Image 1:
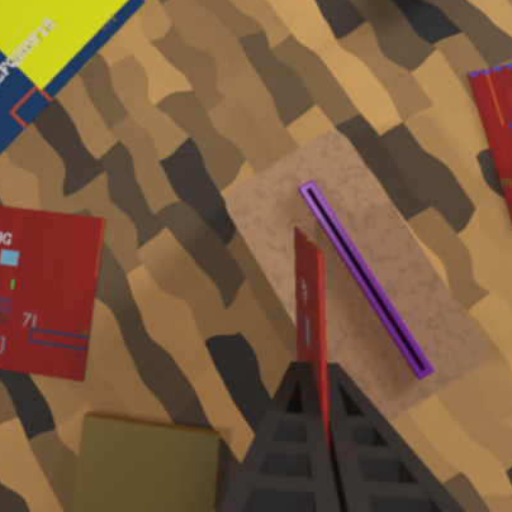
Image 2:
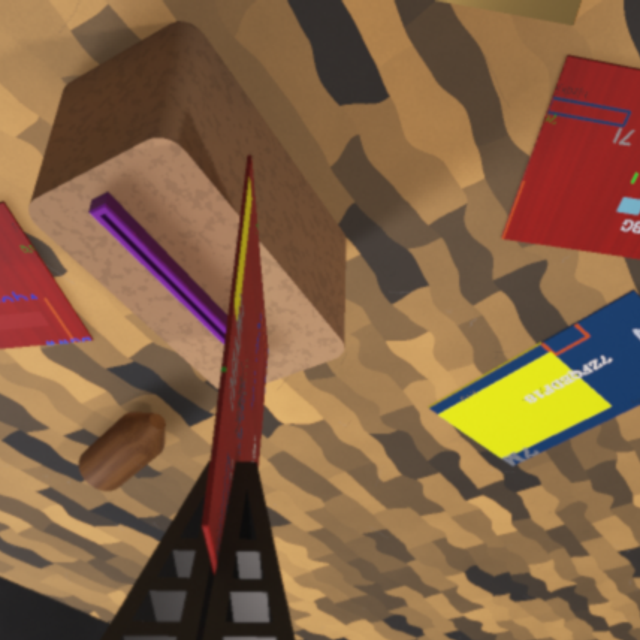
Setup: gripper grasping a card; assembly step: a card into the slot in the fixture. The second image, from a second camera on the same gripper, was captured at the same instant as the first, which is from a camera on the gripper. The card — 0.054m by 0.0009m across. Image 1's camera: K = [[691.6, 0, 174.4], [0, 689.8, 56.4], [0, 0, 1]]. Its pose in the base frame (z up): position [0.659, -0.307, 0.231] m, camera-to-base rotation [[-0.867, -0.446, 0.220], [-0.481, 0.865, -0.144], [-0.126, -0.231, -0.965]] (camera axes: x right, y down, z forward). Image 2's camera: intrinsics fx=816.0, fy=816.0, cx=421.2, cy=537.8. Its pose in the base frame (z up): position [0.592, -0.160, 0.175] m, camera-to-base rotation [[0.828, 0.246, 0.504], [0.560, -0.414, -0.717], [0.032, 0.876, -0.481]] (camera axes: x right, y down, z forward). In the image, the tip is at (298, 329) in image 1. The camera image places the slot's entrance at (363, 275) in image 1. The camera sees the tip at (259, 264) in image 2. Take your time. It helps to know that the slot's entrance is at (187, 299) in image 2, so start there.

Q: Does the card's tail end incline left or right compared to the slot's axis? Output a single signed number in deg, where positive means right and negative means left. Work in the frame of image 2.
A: -1
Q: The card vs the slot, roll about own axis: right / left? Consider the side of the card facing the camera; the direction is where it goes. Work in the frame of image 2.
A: Right
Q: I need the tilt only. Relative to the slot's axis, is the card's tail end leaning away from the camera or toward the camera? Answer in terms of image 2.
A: Toward
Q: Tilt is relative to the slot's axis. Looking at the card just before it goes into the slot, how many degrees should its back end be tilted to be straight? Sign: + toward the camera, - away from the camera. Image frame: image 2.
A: -2°
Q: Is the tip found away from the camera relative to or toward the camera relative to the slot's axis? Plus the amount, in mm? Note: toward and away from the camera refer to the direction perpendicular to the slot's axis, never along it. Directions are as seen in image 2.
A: Toward, 17.3 mm
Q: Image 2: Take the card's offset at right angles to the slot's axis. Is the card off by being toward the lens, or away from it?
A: Toward the lens, 17.3 mm.
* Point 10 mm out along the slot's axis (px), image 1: (369, 278)
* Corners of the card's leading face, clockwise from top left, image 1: (293, 231), (297, 231), (302, 433), (298, 433)
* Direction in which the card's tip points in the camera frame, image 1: [0.13, 0.19, 0.97]
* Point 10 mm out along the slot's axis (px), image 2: (182, 330)
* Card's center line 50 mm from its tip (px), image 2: (241, 441)
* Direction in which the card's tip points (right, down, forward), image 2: [-0.03, -0.86, 0.52]
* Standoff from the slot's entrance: 2.3 mm
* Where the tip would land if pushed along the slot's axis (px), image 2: (259, 257)
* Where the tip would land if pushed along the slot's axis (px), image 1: (297, 328)
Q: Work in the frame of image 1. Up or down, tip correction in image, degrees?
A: Down 2°
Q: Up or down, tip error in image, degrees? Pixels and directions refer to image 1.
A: Up 2°
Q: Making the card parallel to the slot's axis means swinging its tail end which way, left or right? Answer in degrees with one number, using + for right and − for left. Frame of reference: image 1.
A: 0
